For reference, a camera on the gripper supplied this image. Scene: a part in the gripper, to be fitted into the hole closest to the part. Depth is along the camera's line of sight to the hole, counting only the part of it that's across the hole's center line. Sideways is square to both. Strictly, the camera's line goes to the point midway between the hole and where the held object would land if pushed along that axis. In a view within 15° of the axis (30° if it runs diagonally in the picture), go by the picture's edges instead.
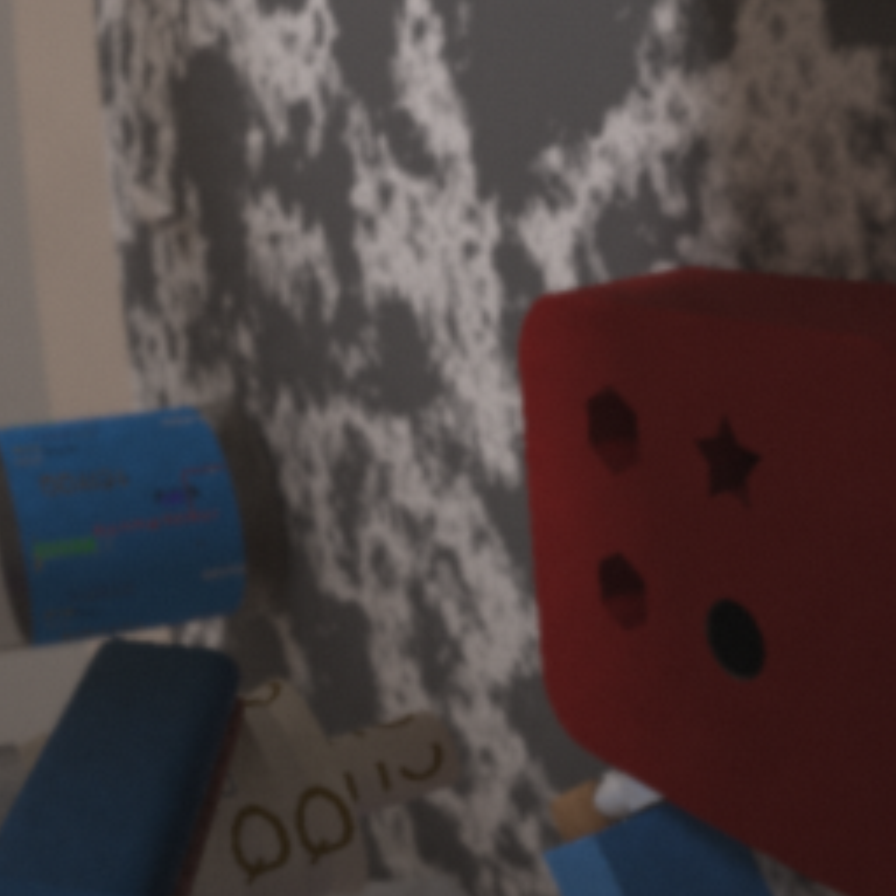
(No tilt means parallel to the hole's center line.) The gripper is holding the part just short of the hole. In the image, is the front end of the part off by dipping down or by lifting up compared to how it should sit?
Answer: up
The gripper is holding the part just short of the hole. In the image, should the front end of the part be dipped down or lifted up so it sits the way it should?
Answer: down
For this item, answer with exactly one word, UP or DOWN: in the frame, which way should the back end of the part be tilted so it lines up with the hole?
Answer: UP
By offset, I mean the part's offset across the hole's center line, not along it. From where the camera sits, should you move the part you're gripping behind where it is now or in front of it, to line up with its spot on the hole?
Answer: In front
